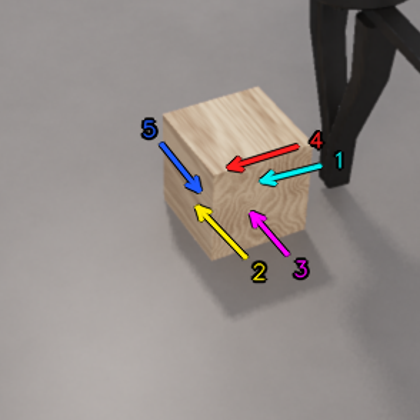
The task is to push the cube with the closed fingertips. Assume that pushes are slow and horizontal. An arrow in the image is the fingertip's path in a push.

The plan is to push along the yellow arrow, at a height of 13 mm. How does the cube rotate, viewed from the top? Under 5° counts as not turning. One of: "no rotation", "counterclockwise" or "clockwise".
clockwise
